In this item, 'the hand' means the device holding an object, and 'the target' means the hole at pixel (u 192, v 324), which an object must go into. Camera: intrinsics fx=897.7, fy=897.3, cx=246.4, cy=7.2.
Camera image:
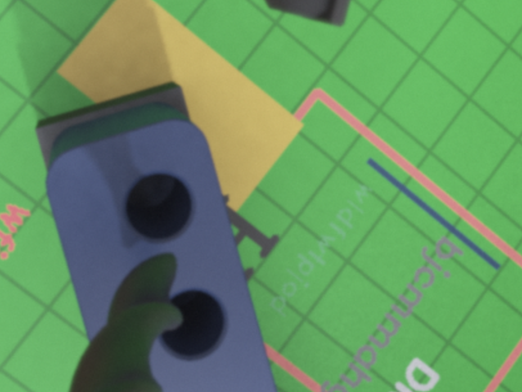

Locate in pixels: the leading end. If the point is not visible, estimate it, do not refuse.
(157, 282)

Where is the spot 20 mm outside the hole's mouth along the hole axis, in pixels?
(206, 360)

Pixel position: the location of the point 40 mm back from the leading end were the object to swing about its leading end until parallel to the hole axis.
(183, 360)

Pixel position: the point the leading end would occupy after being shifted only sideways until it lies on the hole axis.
(199, 341)

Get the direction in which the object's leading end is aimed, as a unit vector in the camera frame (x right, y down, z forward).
[0.01, 0.02, 1.00]

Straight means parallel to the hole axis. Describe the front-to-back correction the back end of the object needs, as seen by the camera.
Leaning away from the camera

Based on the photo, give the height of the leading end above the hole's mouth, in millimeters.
10.3 mm

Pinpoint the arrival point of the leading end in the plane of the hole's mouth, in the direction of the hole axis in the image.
(153, 268)

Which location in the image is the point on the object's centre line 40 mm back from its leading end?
(127, 360)

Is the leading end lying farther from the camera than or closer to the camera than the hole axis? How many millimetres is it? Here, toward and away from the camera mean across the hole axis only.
closer, 13.6 mm

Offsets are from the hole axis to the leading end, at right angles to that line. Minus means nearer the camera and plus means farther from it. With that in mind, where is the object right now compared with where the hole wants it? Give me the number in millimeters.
-13.6 mm
